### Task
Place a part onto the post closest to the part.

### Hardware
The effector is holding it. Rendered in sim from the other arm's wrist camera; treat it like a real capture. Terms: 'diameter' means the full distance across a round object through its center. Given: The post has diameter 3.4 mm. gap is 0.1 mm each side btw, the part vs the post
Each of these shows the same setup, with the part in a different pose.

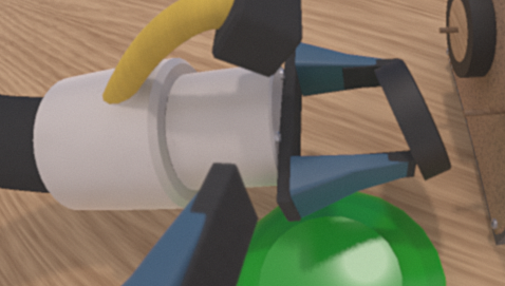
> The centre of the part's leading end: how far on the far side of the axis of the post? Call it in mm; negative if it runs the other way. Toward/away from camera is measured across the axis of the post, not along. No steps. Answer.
-1.6
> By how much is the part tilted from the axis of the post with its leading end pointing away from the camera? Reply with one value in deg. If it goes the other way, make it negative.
-7
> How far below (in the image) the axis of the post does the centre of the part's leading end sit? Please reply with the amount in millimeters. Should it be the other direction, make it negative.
-1.1
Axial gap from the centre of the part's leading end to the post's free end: 17.9 mm

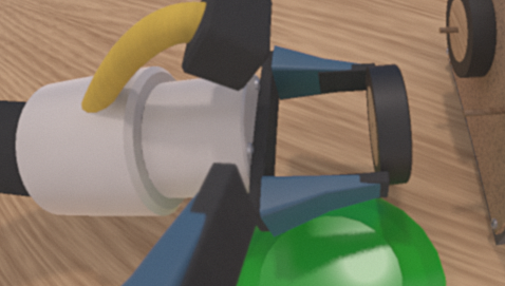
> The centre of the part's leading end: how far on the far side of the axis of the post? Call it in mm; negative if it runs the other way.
2.5
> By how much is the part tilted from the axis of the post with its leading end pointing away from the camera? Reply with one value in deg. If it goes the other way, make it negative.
2
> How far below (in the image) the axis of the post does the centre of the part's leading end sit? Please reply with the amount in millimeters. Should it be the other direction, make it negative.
2.7
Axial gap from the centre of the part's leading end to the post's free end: 29.4 mm

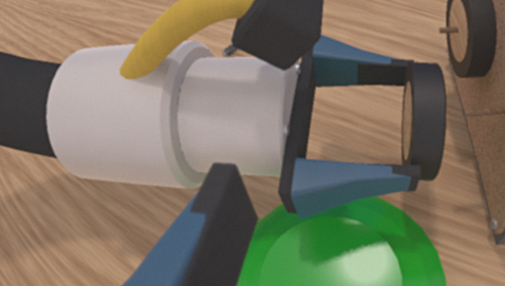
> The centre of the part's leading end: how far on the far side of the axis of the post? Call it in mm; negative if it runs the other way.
3.7
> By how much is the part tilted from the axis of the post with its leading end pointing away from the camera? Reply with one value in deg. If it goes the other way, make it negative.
-2
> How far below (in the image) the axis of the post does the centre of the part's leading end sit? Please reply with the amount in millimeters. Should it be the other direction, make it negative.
3.1
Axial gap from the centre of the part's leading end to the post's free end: 13.3 mm

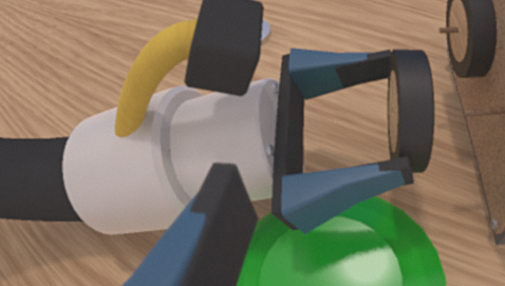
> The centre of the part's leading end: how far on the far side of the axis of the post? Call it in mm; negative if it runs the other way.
-2.9
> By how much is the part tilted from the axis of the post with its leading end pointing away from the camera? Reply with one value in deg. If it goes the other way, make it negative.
1
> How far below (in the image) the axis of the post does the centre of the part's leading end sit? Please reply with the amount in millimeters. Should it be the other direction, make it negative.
-2.2
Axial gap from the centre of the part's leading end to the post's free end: 20.1 mm

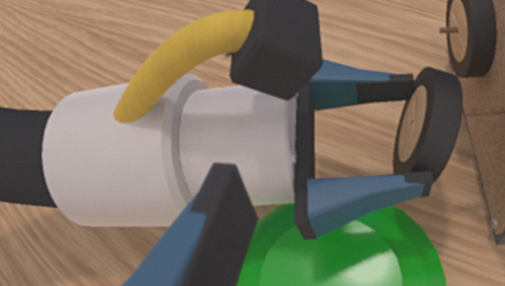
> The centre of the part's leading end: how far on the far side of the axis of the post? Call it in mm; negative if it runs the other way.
5.1
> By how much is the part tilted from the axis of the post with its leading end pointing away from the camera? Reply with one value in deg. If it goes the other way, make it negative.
7
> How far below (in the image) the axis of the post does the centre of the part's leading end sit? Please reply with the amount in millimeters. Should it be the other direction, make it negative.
7.1
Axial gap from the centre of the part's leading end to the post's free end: 11.9 mm

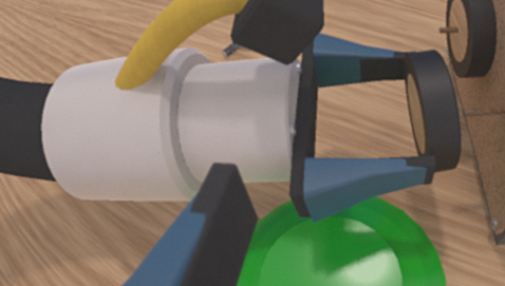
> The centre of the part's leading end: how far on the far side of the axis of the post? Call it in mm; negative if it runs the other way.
-2.0
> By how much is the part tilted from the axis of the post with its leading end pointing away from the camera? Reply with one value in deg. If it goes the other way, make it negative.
-1
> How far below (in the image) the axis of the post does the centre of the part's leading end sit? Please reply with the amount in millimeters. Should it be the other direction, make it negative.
-2.4
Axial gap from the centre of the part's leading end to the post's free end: 9.7 mm

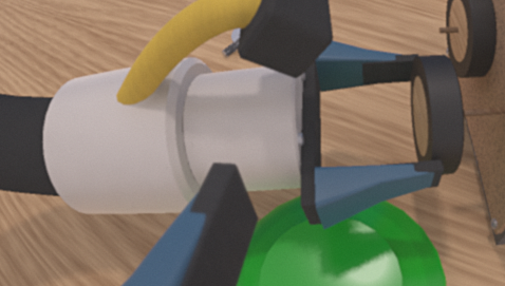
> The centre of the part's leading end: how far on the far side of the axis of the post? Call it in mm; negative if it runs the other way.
0.0
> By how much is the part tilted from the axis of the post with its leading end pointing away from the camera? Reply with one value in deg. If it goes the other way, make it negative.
0
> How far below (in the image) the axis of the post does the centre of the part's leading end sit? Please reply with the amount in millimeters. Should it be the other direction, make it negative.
0.0
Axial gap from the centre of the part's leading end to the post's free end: 7.6 mm

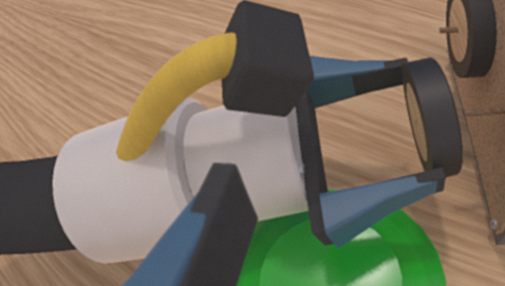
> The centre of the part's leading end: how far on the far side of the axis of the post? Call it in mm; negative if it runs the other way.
-0.8
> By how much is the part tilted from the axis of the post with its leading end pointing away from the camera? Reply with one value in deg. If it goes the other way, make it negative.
-2
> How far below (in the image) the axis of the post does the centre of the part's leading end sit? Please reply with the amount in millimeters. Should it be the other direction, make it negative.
0.6
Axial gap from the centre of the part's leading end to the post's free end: 9.7 mm
